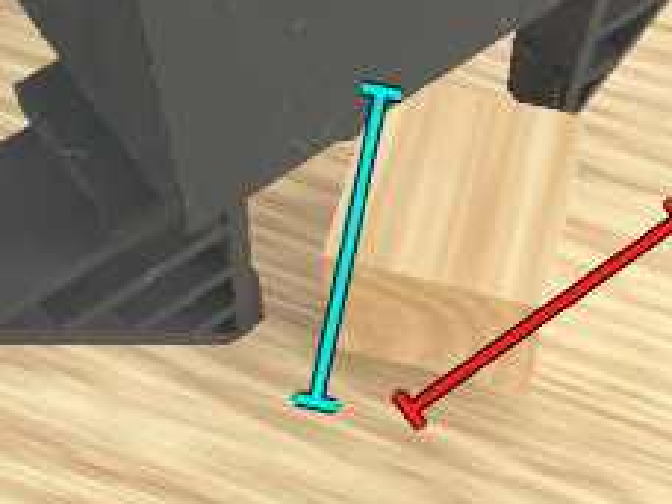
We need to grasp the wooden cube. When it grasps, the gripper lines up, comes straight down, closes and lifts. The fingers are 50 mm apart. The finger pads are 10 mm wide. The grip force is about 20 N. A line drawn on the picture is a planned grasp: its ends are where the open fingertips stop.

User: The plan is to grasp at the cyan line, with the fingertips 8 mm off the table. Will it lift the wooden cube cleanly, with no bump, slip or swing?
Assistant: Yes.
